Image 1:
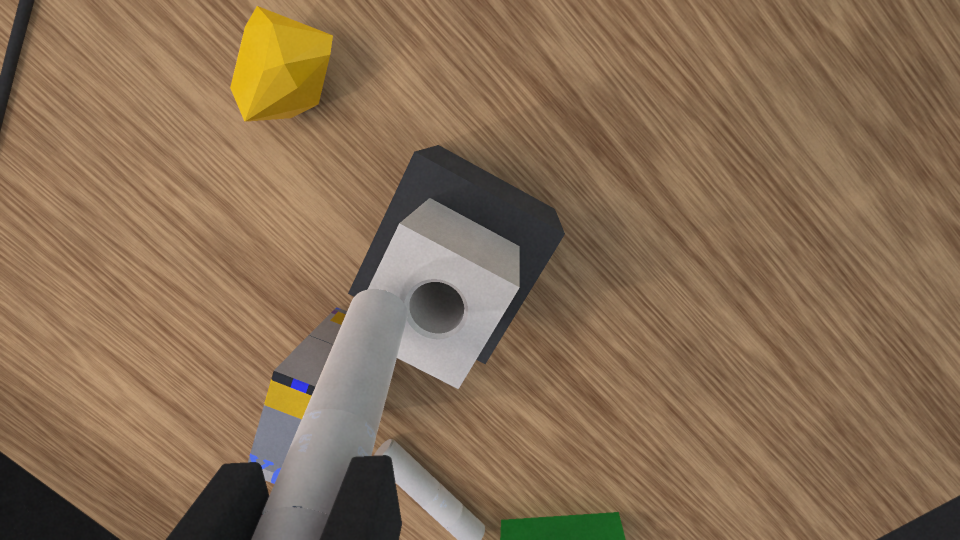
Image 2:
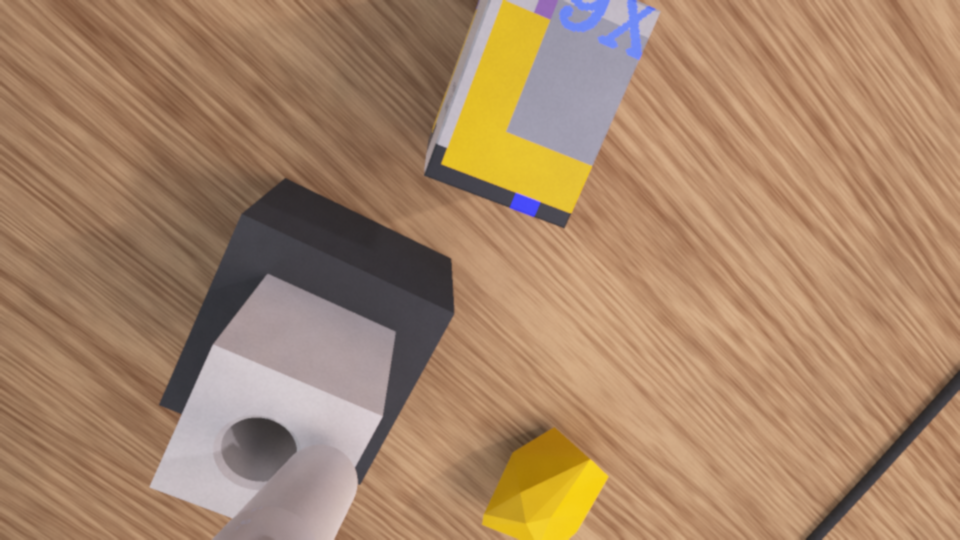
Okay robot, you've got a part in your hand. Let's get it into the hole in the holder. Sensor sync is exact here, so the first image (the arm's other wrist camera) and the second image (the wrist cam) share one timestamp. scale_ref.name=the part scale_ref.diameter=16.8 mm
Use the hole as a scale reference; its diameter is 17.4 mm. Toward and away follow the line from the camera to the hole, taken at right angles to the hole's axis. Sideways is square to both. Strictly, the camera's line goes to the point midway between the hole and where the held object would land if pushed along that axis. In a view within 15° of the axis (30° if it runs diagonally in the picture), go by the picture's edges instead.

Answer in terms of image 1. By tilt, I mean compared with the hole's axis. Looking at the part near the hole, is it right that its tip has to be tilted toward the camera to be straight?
No

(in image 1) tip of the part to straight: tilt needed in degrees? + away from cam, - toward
+16°

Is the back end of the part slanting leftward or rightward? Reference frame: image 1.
It slants rightward.
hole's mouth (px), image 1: (435, 309)
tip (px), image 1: (380, 308)
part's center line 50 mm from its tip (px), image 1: (325, 468)
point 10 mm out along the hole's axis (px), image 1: (429, 323)
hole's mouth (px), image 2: (257, 453)
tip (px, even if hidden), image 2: (320, 481)
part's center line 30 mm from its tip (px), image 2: (284, 531)
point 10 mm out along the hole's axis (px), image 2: (245, 480)
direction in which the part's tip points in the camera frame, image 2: [-0.03, 0.01, 1.00]
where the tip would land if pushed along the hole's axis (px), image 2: (325, 461)
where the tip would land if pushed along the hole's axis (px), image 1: (386, 299)

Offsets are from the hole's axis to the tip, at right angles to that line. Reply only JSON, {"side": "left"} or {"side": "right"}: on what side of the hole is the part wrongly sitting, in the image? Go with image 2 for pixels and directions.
{"side": "right"}

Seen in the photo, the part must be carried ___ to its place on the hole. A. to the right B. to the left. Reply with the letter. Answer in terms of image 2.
B
